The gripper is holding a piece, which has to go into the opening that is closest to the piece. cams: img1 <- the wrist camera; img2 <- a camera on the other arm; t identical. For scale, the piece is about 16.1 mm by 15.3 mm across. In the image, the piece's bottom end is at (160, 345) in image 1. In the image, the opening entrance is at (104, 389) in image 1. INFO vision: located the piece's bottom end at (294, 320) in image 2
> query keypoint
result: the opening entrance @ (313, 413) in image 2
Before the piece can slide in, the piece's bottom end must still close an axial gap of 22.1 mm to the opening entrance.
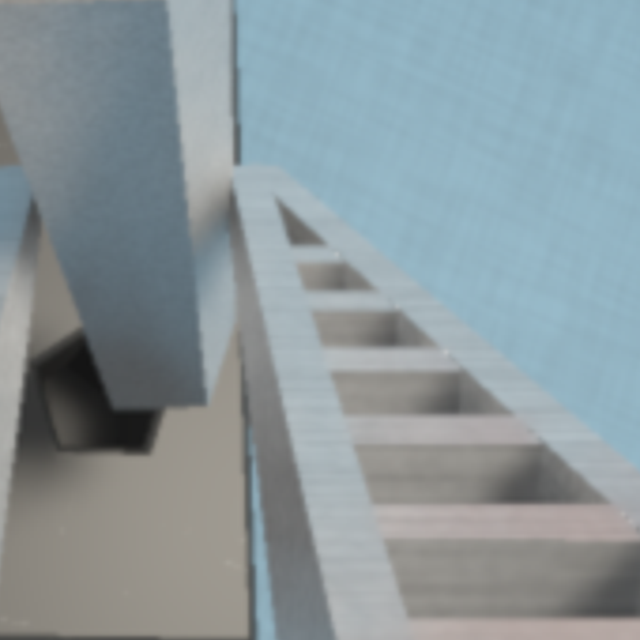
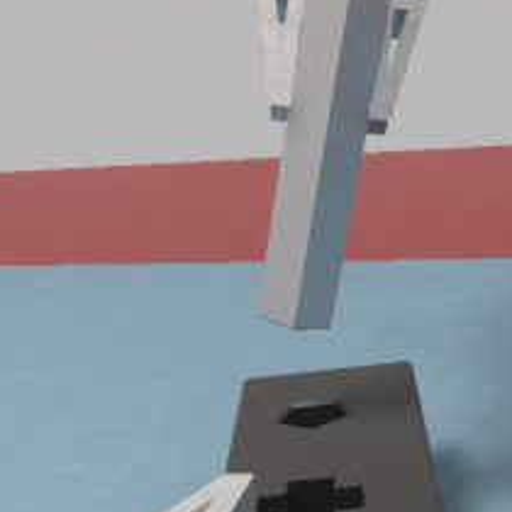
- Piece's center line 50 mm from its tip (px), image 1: (129, 192)
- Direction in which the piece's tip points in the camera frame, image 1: [0.11, 0.30, 0.95]
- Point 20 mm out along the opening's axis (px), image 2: (301, 328)
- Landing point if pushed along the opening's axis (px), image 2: (307, 413)
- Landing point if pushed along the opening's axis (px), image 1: (114, 391)
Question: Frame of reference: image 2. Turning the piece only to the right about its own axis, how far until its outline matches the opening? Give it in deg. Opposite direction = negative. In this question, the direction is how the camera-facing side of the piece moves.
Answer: 0
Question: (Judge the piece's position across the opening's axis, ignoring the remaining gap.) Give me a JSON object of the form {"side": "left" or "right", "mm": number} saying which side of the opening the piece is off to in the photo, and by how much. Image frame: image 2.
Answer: {"side": "left", "mm": 1}
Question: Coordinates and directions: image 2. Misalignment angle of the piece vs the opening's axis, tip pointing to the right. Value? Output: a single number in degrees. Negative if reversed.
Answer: -17
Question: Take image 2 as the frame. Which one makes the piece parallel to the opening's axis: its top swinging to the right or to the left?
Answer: Left
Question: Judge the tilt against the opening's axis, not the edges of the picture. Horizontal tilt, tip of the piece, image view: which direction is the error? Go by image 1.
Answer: Right
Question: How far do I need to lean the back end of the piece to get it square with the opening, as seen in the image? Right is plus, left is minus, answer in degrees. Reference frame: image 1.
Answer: 17°
